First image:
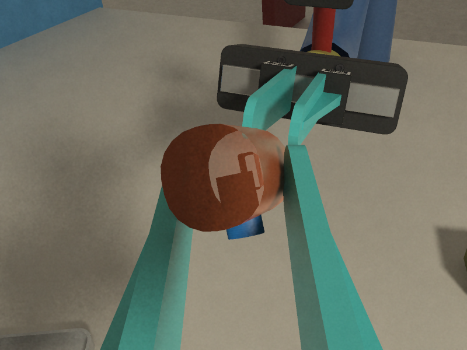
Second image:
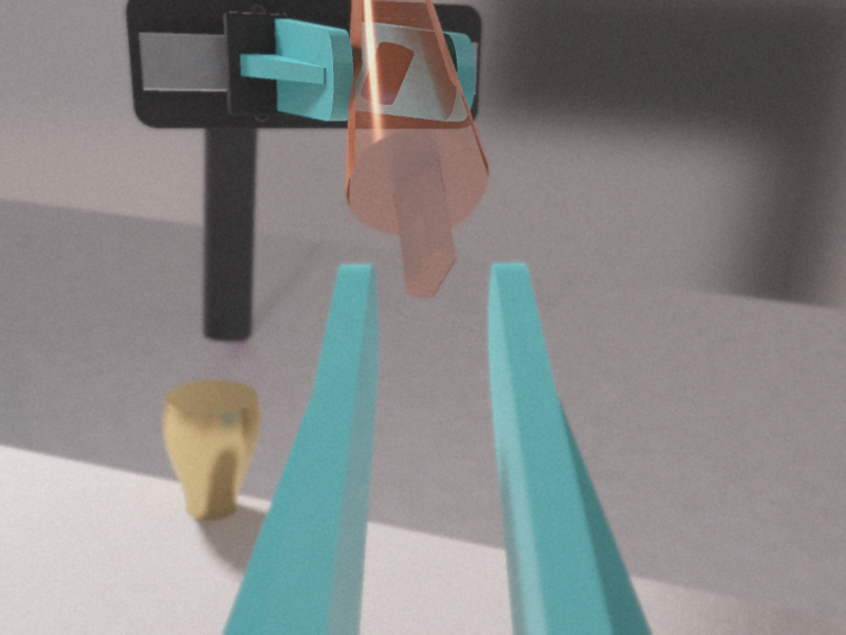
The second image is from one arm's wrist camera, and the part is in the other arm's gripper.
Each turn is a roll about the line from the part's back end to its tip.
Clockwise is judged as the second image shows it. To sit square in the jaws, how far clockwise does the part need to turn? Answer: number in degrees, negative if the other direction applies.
-11

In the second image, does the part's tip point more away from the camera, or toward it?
Toward

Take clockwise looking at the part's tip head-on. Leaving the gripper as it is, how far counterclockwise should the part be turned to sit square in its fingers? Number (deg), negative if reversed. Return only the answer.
+11
